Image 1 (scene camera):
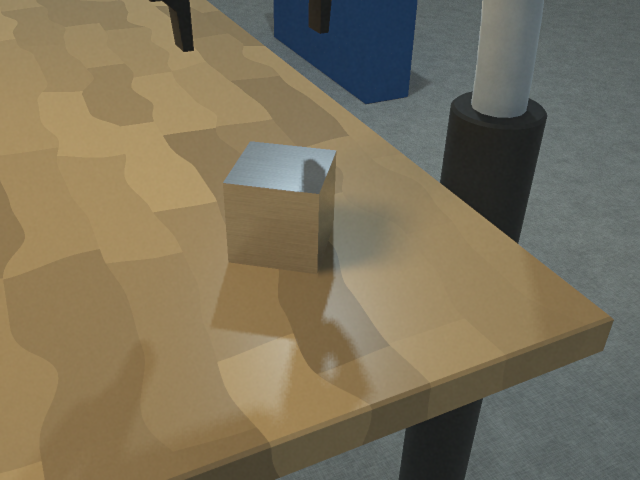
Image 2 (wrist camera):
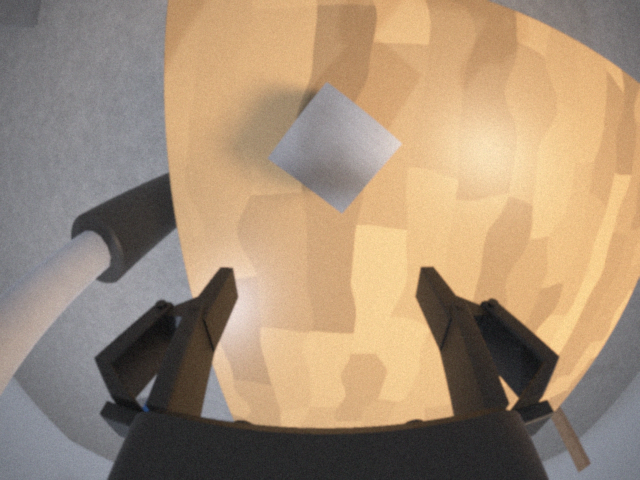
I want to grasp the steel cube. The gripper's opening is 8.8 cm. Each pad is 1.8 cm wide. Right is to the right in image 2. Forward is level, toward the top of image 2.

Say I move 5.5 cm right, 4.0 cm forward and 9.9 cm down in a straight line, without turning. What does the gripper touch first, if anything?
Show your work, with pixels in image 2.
Path of the gripper's tip: [327, 284] to [398, 165]
Height above the table: 12.8 cm to 2.9 cm
After 8.2 cm, a finger hits the steel cube at [315, 178].
Answer: The steel cube
